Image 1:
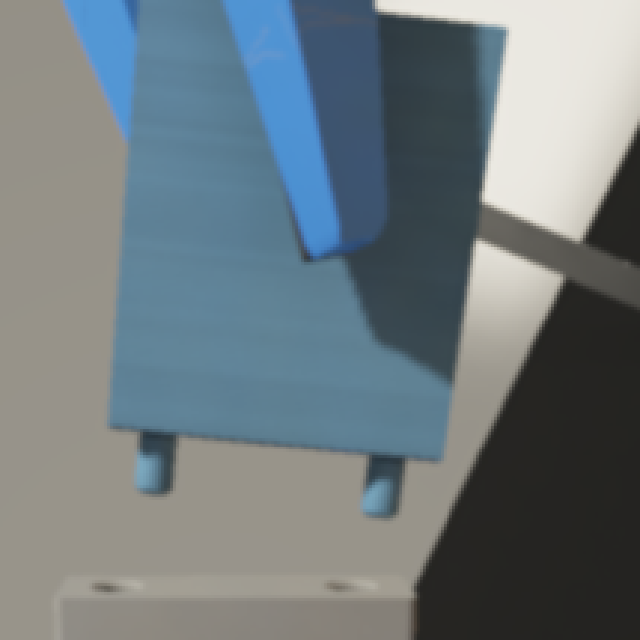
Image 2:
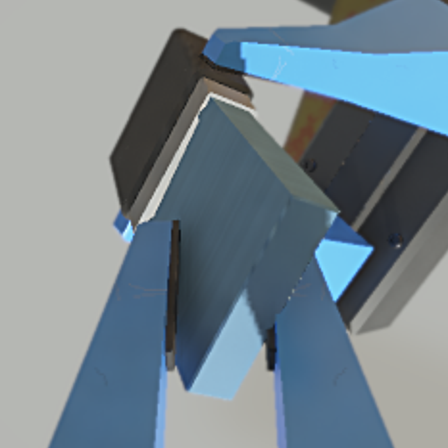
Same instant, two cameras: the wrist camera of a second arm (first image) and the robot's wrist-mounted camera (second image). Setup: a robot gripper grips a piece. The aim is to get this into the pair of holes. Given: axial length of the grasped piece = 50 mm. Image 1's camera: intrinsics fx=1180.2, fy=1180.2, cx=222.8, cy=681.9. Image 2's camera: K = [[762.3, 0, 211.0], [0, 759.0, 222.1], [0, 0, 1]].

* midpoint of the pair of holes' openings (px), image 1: (234, 586)
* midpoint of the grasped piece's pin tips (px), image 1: (266, 504)
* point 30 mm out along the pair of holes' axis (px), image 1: (234, 300)
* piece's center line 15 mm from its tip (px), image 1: (281, 369)
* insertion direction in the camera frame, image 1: [0.00, 0.96, 0.28]
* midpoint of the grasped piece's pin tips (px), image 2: (181, 170)
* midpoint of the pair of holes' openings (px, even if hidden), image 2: (193, 175)
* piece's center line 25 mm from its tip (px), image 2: (214, 227)
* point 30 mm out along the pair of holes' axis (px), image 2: (225, 254)
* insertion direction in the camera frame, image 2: [-0.22, -0.55, 0.80]
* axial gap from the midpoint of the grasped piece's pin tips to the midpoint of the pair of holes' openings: 8 mm
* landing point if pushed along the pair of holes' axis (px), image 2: (174, 152)
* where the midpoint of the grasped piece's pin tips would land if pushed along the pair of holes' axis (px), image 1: (266, 574)
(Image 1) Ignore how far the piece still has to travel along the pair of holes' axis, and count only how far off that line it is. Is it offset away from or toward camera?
Away
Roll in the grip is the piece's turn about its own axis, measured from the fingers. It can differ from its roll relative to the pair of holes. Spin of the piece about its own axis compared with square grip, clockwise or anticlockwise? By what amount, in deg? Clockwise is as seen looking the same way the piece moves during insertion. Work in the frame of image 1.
clockwise, 27°
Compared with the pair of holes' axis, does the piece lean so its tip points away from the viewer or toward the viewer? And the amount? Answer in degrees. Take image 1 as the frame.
0°
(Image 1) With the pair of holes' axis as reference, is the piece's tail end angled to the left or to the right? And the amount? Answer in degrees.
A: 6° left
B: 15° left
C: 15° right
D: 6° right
D
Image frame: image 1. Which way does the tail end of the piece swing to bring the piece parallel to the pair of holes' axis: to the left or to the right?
left
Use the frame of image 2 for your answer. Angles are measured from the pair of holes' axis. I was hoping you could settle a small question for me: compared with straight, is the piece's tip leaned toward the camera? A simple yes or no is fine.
No
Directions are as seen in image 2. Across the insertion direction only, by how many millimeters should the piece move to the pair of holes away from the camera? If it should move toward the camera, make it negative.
+7 mm
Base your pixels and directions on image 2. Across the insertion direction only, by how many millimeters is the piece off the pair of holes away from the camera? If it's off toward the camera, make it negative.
-7 mm
